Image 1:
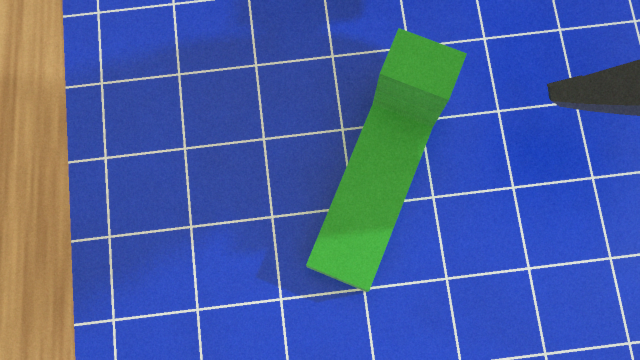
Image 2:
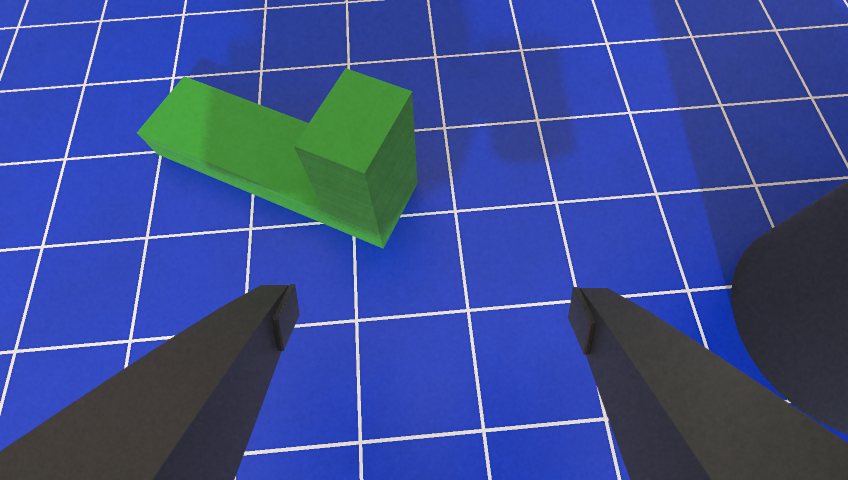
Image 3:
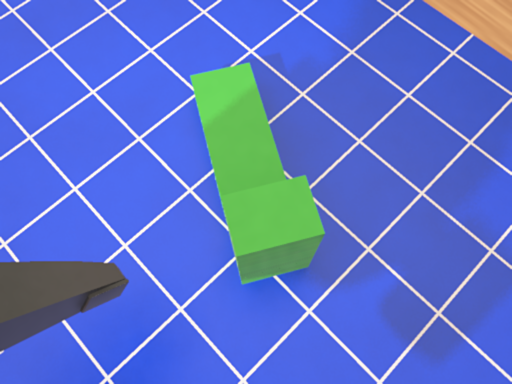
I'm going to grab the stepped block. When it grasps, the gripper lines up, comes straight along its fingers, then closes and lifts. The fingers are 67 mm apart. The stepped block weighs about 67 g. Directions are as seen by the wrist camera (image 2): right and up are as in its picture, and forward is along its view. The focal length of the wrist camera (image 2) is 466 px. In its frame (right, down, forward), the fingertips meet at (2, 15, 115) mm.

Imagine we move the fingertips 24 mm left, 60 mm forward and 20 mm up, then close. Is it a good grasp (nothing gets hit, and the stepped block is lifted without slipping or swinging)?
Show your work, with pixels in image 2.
Open fingertips: (275, 225) and (454, 226)
Their height above the table: 5 mm
Way in: clear.
The fingers overlap it by 13 mm from their tips.
They meet a corner or a slope.
That's too steep for friction to hold.
Answer: No.

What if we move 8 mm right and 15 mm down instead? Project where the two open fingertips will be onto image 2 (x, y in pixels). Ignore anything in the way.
(331, 358) and (603, 362)

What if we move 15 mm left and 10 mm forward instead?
(253, 294) and (502, 296)

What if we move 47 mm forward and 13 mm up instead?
(334, 244) and (527, 245)

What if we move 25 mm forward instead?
(320, 288) and (543, 290)

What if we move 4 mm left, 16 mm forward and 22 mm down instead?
(301, 369) and (539, 372)

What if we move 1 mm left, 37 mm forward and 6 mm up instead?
(326, 265) and (532, 267)
